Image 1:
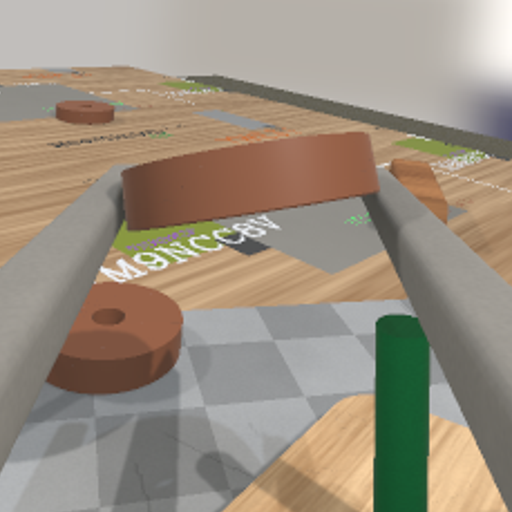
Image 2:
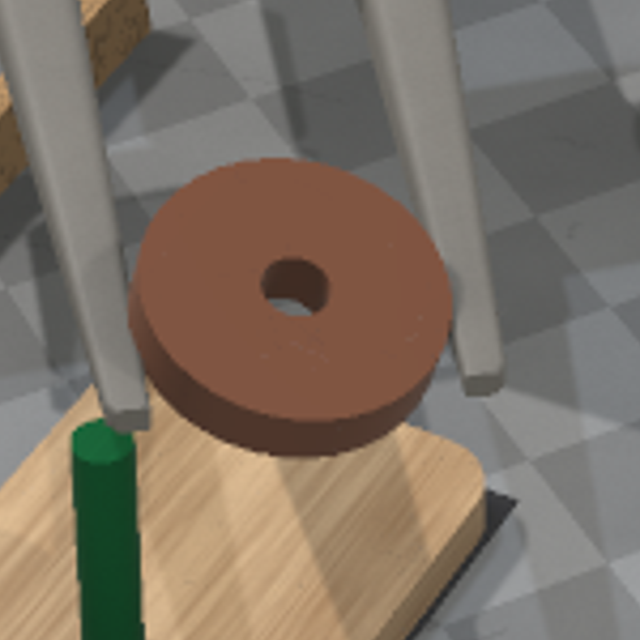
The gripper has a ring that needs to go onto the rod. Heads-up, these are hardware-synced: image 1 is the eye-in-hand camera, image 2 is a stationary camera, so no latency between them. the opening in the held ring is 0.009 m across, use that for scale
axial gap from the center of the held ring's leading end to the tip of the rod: 17.8 mm

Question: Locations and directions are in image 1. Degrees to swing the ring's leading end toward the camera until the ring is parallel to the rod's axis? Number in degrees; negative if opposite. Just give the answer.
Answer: -14

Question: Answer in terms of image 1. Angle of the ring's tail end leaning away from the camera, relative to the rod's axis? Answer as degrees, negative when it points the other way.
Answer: 14
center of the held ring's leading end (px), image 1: (254, 211)
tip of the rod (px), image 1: (402, 325)
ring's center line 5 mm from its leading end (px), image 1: (250, 179)
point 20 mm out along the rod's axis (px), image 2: (96, 325)
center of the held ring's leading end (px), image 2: (283, 327)

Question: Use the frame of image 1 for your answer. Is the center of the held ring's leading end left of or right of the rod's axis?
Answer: left
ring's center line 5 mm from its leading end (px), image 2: (290, 305)

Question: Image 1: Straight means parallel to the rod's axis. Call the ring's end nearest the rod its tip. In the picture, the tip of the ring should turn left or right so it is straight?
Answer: left
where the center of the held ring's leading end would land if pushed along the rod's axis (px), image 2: (285, 429)
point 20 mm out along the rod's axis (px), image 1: (404, 200)
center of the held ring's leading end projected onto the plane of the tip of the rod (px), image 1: (253, 321)
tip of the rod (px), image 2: (102, 440)
